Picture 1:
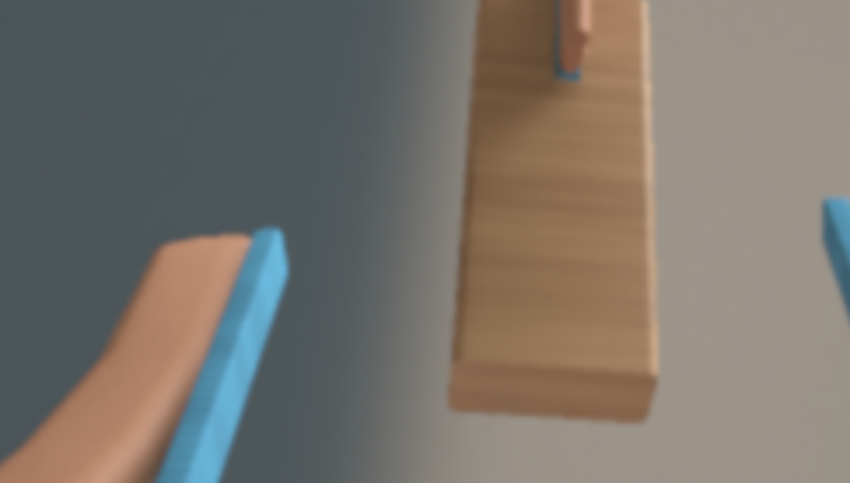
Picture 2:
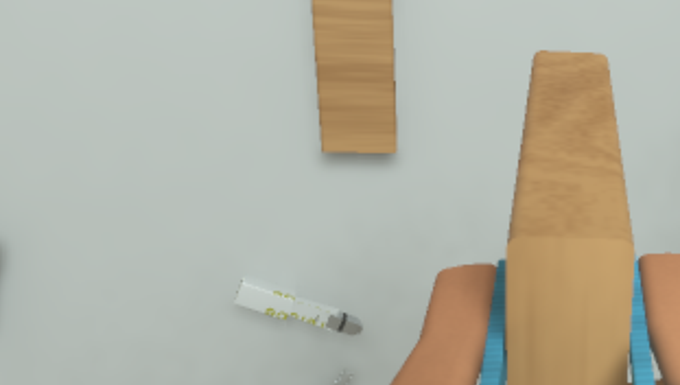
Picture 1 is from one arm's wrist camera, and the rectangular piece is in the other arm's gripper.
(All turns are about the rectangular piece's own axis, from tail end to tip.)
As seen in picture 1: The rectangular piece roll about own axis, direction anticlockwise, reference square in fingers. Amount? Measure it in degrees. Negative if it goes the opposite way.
+5
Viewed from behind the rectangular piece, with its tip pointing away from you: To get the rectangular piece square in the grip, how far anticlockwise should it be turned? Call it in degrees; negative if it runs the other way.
+5
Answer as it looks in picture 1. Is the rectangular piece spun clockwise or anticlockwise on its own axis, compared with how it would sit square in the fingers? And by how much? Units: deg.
anticlockwise, 5°
